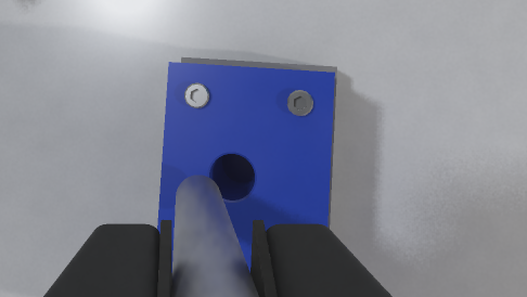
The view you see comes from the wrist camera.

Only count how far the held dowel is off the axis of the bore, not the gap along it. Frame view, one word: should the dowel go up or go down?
up
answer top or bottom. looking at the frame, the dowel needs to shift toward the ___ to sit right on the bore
top
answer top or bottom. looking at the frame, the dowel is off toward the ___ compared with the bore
bottom
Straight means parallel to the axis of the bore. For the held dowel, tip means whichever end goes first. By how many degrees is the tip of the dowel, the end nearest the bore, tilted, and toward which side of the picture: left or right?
9.7° to the left
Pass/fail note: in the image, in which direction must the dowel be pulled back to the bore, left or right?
Right
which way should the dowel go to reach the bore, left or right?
right
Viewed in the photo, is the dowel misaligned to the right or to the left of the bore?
Left
